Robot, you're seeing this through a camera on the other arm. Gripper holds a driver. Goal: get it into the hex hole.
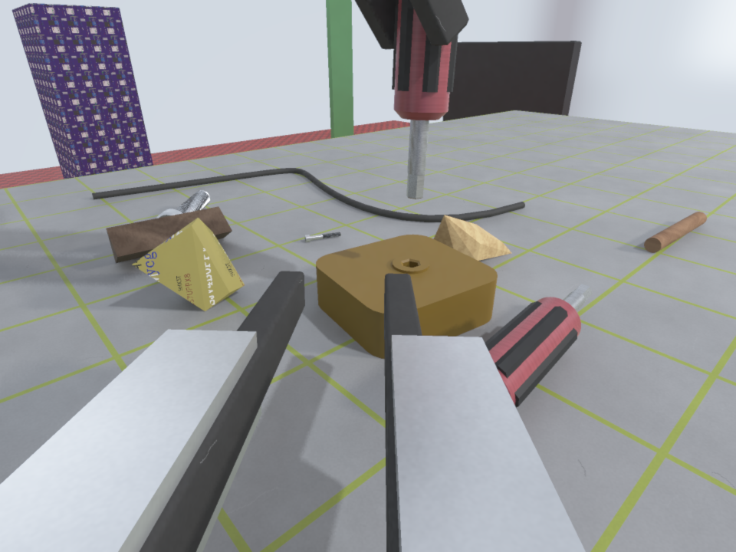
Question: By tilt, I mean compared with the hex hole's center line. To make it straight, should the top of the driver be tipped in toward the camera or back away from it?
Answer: It should be tipped 2 degrees in toward the camera.
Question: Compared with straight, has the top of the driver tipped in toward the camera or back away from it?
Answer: It has tipped 2 degrees back away from the camera.
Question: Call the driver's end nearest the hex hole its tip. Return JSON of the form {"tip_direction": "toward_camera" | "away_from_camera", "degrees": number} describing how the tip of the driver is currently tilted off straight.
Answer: {"tip_direction": "toward_camera", "degrees": 2}
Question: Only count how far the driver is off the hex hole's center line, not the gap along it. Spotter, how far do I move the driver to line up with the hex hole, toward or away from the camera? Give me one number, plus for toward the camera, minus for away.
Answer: -4.0 mm
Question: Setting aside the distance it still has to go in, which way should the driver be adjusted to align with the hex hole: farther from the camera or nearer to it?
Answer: Farther
